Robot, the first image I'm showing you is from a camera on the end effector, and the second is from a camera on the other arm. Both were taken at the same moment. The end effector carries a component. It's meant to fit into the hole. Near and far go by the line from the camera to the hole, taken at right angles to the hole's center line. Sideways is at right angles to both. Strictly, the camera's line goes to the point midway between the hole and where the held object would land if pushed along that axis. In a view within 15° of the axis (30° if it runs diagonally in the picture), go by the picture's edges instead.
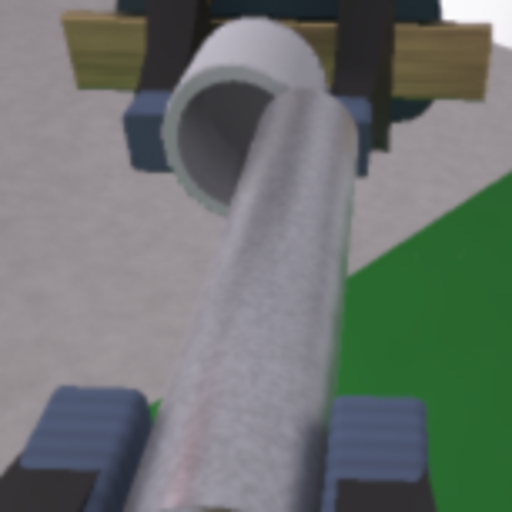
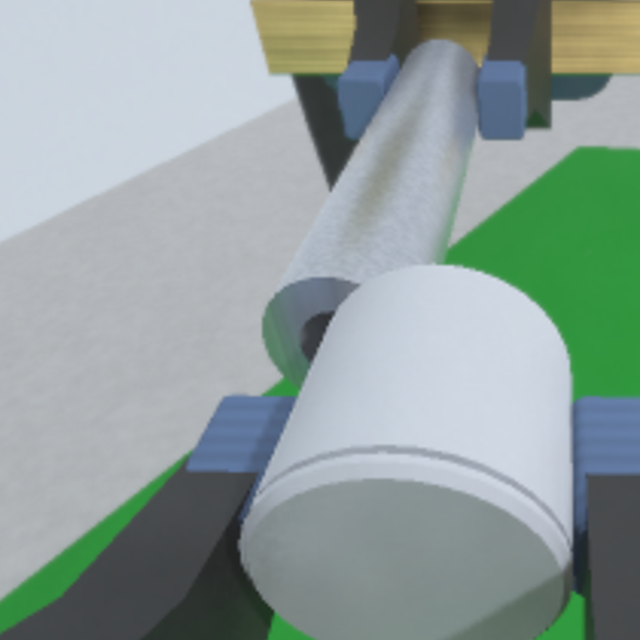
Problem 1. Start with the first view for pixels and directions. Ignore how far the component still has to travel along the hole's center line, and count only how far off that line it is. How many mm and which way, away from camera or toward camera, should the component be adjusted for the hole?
6.0 mm away from the camera.
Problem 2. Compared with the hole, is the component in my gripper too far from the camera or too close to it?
It's too close to the camera.
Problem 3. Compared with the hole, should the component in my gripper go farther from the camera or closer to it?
It should go farther from the camera.
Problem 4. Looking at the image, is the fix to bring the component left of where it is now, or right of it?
The fix is to bring it left.
